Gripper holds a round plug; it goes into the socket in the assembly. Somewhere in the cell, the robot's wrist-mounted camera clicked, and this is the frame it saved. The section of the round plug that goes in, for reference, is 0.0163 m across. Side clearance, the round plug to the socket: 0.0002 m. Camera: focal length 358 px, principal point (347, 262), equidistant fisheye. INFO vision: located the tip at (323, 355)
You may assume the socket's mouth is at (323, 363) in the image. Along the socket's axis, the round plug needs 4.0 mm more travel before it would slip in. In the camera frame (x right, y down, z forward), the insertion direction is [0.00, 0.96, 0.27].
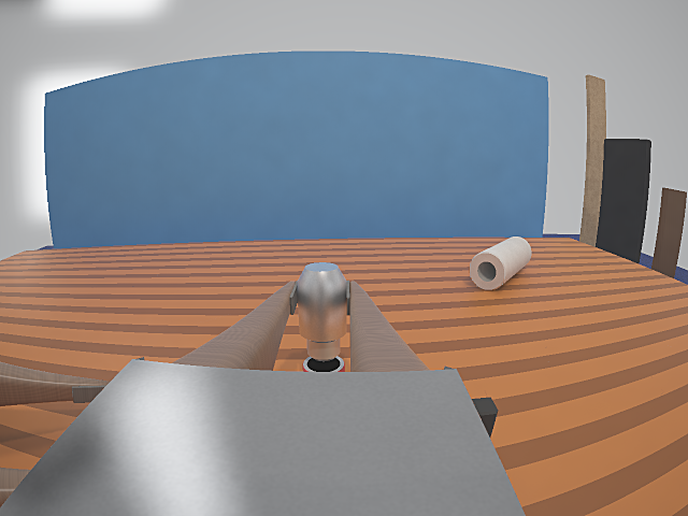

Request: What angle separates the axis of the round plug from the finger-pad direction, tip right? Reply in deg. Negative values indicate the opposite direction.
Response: 0
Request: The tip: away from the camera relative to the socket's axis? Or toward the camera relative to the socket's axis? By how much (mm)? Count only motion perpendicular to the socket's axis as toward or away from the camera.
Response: 1 mm away
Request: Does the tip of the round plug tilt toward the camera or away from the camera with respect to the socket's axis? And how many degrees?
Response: 0 deg
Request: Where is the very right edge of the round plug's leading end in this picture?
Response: (335, 355)
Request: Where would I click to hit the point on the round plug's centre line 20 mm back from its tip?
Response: (322, 319)
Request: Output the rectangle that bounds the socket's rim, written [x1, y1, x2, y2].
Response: [306, 355, 340, 372]
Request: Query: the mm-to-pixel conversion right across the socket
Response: 2.0
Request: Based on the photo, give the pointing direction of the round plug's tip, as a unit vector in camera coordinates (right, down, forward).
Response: [0.00, 0.96, 0.27]
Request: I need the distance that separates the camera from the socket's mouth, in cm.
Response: 18.1 cm
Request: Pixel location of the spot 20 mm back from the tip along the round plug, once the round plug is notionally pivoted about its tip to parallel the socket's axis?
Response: (322, 319)
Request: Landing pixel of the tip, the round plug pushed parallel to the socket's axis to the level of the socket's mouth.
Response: (324, 362)
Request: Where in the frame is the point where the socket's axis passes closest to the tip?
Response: (323, 356)
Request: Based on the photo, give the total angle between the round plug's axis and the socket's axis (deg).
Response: 0
